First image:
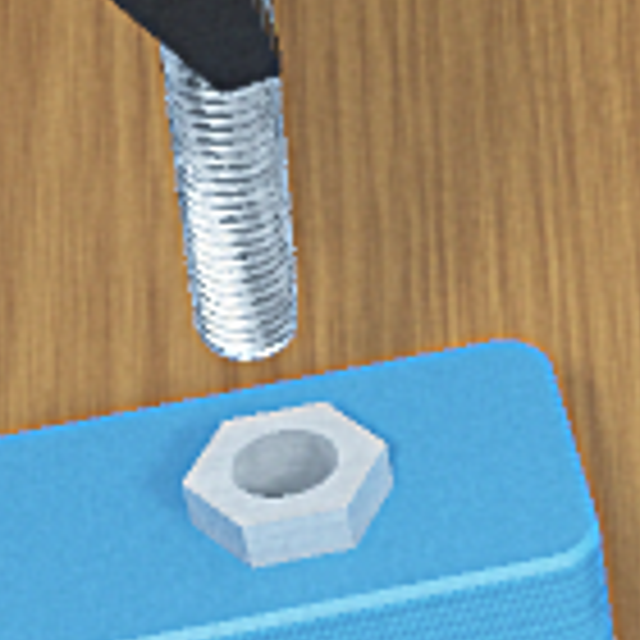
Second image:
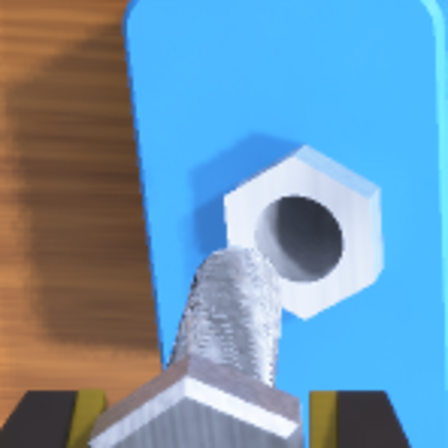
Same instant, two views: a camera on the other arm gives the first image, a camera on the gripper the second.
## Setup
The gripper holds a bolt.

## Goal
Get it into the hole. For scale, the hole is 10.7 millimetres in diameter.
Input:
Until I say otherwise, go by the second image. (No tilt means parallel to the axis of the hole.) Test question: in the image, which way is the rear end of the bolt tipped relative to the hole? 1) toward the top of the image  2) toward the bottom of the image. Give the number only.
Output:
1
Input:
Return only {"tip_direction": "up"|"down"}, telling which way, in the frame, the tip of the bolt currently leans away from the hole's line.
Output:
{"tip_direction": "down"}
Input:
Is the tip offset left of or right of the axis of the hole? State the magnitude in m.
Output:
0.0027 m left
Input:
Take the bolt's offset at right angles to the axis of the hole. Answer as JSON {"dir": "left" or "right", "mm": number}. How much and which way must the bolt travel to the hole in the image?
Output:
{"dir": "right", "mm": 2.7}
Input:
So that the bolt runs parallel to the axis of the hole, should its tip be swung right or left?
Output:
Right
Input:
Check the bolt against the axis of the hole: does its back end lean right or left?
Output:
Right
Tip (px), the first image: (247, 322)
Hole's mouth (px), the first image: (284, 463)
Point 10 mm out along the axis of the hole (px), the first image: (265, 378)
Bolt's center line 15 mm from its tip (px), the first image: (235, 210)
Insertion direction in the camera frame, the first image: [0.10, 0.68, 0.73]
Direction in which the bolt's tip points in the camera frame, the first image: [-0.03, 0.48, 0.88]
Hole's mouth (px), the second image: (298, 239)
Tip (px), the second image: (237, 289)
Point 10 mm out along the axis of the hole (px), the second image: (273, 269)
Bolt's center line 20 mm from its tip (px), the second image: (226, 347)
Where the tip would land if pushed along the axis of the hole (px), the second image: (276, 244)
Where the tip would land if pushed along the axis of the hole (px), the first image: (274, 447)
